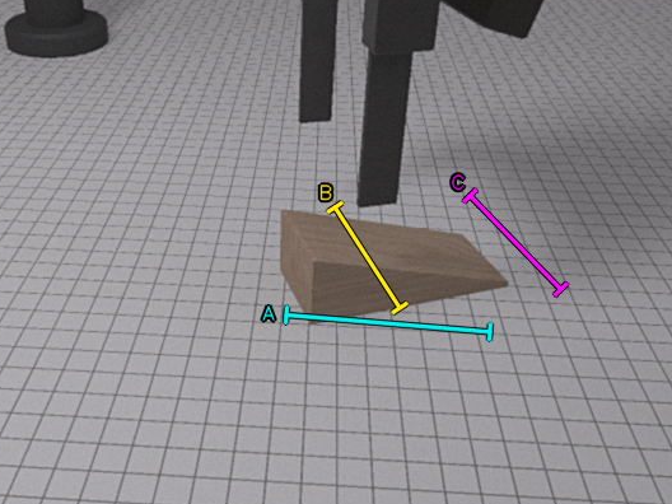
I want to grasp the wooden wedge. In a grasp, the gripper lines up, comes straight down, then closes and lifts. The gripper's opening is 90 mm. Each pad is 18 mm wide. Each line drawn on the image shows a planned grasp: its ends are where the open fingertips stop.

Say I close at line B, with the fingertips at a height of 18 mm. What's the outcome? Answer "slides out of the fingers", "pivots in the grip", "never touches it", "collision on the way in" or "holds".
holds
